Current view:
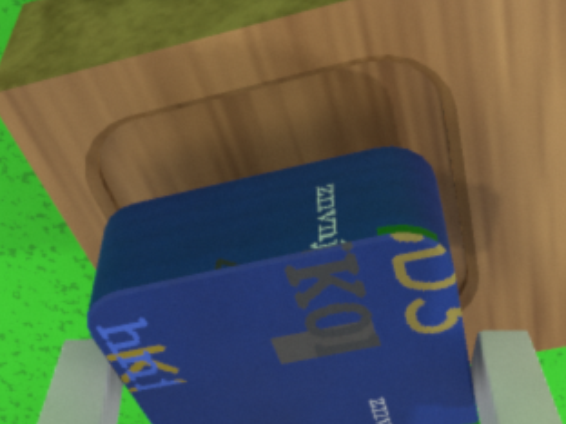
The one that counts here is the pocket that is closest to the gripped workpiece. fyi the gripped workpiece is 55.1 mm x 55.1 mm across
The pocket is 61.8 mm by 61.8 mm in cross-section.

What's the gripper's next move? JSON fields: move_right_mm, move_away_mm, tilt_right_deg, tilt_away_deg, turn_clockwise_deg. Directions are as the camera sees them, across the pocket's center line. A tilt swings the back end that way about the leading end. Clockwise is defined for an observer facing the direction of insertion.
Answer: {"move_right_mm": 0.1, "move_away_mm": -0.4, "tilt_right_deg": 0, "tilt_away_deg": 0, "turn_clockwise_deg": 0}

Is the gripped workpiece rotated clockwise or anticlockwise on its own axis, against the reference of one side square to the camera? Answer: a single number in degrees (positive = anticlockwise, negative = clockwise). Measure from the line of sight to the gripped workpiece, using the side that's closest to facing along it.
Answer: 14

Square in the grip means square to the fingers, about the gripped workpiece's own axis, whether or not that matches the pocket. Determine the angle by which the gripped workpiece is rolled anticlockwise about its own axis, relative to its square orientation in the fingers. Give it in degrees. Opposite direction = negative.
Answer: 14
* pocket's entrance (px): x=296, y=237
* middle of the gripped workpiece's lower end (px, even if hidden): x=297, y=295
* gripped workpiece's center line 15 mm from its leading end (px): x=298, y=359
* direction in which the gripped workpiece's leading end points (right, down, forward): [-0.02, -0.77, 0.64]
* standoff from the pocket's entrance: 15 mm
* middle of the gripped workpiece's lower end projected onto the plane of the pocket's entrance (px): x=296, y=238
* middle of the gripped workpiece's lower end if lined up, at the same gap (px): x=297, y=294
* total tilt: 0°
